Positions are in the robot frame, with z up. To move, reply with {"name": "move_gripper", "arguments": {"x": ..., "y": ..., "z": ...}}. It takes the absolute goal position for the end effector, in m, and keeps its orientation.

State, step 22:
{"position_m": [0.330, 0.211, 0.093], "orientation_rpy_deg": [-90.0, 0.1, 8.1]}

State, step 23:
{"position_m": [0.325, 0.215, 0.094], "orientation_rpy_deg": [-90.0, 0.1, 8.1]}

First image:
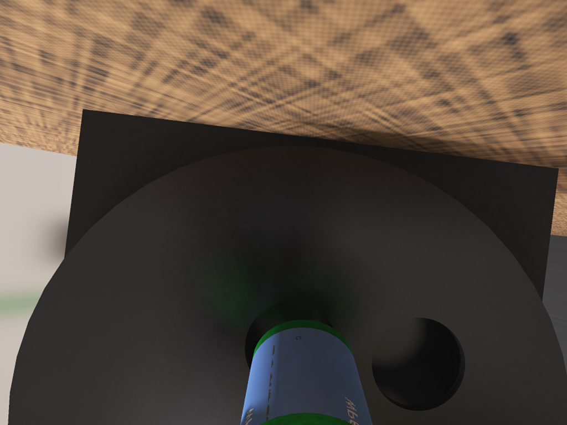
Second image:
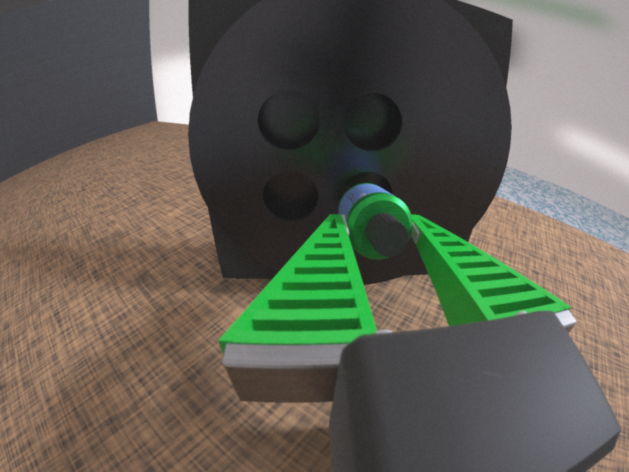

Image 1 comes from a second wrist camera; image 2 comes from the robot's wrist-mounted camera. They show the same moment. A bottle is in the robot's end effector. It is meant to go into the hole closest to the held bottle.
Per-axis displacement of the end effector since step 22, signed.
[-0.005, 0.004, 0.001]
